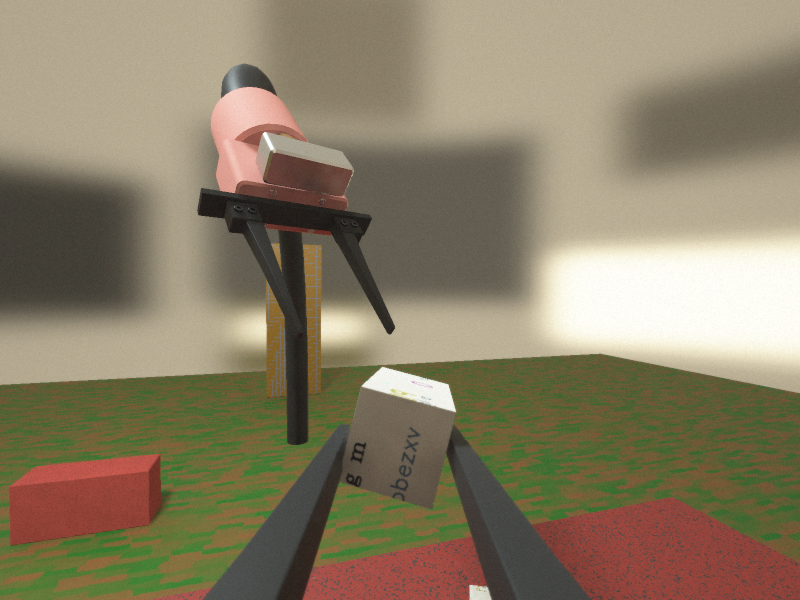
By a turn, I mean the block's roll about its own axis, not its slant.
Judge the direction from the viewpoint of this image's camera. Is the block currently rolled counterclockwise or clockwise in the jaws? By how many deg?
Clockwise, 14°
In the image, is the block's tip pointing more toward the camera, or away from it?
Away
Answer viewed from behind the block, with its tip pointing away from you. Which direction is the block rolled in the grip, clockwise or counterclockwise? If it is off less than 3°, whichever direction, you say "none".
Clockwise
